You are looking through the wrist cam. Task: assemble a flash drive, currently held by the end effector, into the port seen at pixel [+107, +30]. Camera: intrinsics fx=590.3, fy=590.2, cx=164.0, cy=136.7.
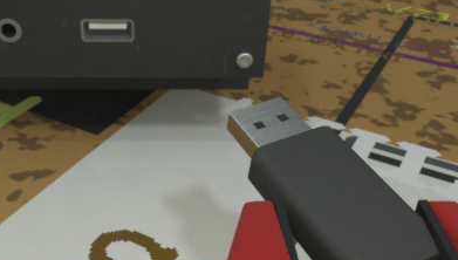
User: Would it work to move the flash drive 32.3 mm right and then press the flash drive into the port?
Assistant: Not yet. That move goes the wrong way. Tilt the flash drive's back end 25.9° left and 11.7° towards the camera, pivoting on its leading end. Move the flash drive 32.3 mm left. Then guide it straight in.
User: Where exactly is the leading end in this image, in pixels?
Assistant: [253, 112]
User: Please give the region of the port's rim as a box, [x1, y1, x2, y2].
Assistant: [82, 21, 132, 39]
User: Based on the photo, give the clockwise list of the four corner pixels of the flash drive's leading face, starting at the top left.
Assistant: [228, 111], [280, 95], [276, 112], [225, 129]
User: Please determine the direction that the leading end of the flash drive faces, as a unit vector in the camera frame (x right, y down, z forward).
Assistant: [-0.44, -0.63, 0.64]
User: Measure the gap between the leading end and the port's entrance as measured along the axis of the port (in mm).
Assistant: 42.1
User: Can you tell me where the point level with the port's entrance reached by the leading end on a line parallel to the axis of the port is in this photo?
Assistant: [233, 28]
